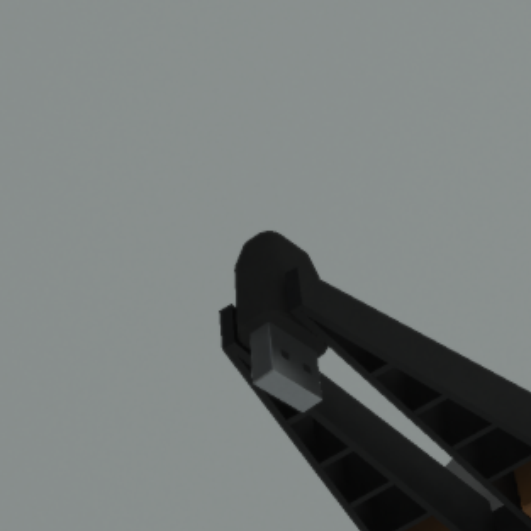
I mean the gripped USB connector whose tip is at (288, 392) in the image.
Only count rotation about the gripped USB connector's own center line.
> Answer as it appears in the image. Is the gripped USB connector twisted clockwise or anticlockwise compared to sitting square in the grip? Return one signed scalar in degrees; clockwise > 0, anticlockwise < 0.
-7

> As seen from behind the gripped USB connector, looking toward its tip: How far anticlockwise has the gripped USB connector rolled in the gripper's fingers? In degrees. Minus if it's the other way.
-7
